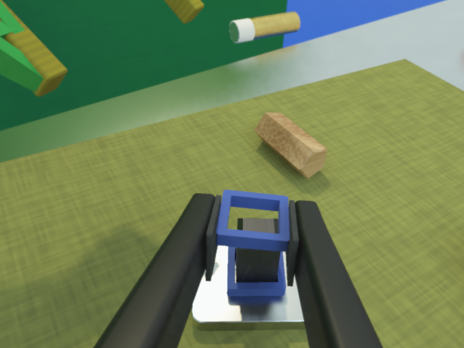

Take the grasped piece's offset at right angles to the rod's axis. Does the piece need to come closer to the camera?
No.
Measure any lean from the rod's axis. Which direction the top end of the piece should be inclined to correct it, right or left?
It should be inclined to the left.
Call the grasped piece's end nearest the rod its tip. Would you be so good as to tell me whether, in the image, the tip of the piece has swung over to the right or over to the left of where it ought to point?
It has swung 3° over to the left.
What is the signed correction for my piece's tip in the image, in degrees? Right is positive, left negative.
3°
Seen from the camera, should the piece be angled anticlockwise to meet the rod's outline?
Yes
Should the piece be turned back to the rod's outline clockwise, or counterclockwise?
counterclockwise
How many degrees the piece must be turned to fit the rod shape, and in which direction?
4° counterclockwise
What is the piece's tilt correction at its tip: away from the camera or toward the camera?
The tip needs 5° away from the camera.
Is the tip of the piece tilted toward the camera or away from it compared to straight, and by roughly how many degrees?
Toward the camera, 5°
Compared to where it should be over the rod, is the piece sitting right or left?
left
